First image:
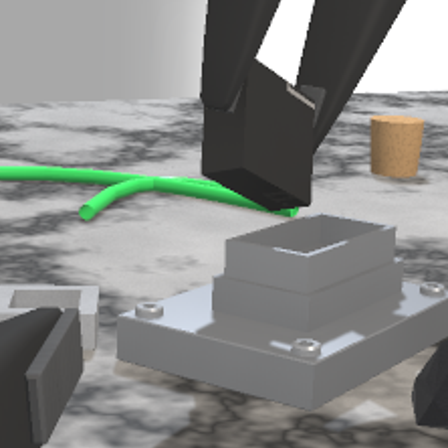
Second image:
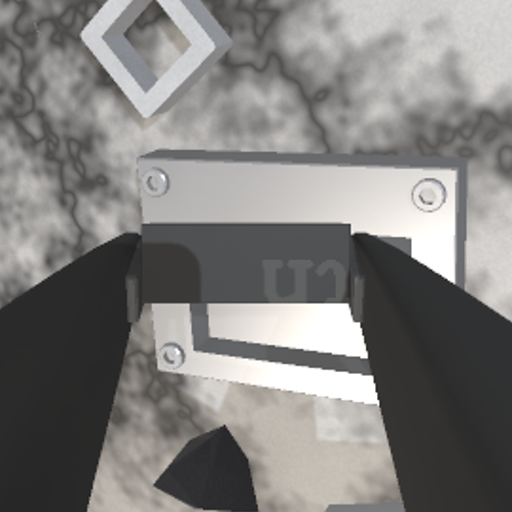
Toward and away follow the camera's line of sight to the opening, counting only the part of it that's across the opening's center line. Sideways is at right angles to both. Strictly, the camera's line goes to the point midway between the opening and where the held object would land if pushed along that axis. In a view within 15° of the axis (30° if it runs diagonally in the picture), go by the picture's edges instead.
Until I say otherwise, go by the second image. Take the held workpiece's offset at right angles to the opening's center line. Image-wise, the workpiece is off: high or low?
High

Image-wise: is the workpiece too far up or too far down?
Too far up

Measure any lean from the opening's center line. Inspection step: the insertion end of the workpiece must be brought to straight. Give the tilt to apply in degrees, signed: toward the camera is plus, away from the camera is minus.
29°

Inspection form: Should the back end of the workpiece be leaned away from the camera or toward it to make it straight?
The back end should be leaned 29° away from the camera.

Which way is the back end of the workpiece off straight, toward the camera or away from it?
Toward the camera, by 29°.
